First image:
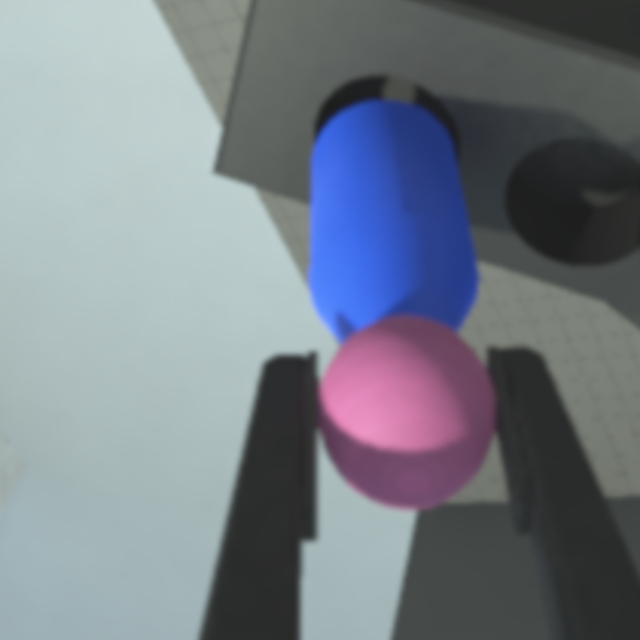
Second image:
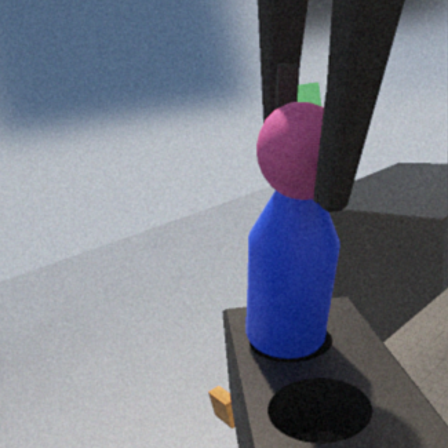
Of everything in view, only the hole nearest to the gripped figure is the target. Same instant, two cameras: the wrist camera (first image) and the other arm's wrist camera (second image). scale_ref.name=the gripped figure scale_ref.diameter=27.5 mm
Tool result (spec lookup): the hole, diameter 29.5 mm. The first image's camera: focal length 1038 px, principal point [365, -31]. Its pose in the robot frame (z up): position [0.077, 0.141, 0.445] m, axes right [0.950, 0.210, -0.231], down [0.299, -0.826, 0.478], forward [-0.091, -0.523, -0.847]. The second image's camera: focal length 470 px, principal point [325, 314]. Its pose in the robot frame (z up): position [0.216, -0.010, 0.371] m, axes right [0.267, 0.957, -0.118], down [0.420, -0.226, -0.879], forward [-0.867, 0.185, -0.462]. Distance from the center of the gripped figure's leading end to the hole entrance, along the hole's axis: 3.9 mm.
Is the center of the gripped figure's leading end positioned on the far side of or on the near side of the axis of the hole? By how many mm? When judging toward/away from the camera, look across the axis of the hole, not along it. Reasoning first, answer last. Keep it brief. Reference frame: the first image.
The first image: leading end at [383, 160], hole at [386, 141]
The second image: leading end at [286, 331], hole at [291, 340]
Let g be the gap along the axis, d the offset away from the first image's camera, and s the offset to the right in the first image
s ≈ 0.7 mm
In the first image it looks 3.7 mm out along the axis: 0.54 g + 0.84 d = 3.7
In the second image it looks 2.9 mm out along the axis: 0.87 g - 0.09 d - 0.48 s = 2.9
Solving: g = 3.9 mm, d = 1.9 mm
Answer: far side, 1.9 mm
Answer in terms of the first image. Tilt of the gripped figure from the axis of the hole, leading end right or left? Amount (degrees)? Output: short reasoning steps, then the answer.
Leading end at [383, 160]
50 mm back along its center line: [400, 343]
If it were straight, that would be at [325, 338]
The difference has a component of 72.8 px right
At about 6.71 px/mm, that's 72.8 / 6.71 = 10.8 mm
Its tail end leans asin(10.8 / 50) = 12° that way, so its leading end points left
Answer: left, 12 deg
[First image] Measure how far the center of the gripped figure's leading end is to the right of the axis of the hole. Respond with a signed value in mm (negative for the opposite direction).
0.7
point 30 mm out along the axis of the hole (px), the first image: [356, 232]
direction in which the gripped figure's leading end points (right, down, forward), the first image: [-0.03, -0.38, 0.93]
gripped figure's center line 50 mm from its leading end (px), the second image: [298, 197]
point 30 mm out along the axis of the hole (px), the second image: [289, 259]
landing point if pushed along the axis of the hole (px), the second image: [286, 341]
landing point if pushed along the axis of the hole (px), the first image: [386, 150]
